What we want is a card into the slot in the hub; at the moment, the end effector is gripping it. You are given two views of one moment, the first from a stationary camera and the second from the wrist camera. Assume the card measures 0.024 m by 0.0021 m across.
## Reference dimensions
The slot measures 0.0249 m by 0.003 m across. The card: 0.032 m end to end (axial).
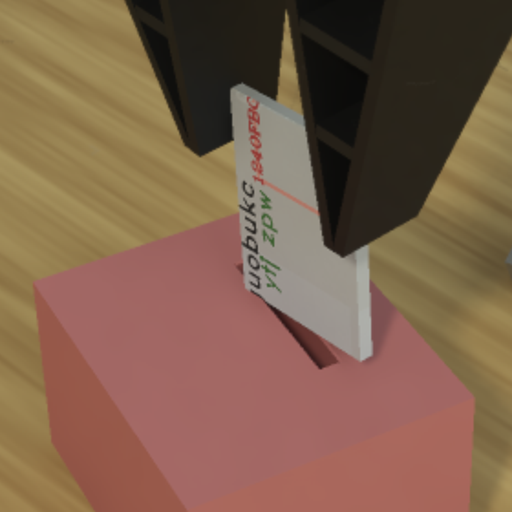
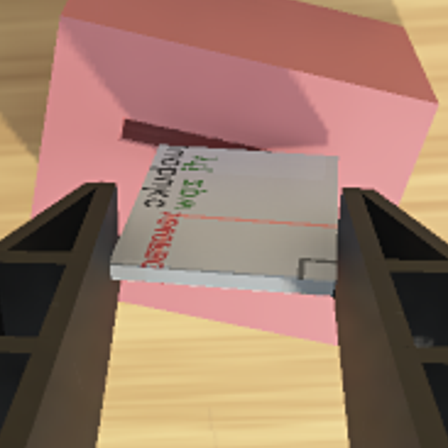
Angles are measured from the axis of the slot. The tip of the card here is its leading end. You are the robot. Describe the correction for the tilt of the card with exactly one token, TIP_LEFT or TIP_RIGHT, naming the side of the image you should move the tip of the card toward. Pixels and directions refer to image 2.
TIP_LEFT
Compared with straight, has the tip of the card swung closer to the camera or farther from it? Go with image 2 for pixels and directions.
farther
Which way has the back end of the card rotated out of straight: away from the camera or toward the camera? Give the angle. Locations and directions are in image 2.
Toward the camera, 2°
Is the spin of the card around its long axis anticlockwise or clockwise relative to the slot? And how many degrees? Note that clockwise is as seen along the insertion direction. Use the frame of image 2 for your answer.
13° anticlockwise
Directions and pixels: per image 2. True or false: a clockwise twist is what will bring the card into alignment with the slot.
True
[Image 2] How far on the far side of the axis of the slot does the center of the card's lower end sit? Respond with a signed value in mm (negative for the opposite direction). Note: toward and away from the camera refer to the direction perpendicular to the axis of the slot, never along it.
0
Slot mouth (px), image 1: (286, 310)
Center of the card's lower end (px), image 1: (306, 321)
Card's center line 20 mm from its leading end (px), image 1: (299, 196)
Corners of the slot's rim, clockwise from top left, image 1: (235, 263), (254, 257), (339, 360), (319, 367)
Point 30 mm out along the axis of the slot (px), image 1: (282, 133)
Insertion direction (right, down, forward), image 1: [0.01, 0.80, 0.60]
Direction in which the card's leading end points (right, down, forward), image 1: [0.04, 0.86, 0.51]
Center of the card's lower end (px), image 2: (248, 157)
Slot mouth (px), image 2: (212, 149)
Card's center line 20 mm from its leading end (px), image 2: (232, 226)
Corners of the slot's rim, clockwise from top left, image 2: (124, 119), (303, 159), (297, 178), (120, 139)
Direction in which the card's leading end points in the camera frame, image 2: [0.13, -0.51, 0.85]
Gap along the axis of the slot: 1 mm
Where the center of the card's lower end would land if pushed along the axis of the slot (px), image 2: (247, 152)
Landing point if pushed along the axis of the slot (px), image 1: (307, 329)
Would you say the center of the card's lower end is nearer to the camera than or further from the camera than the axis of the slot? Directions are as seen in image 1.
Nearer
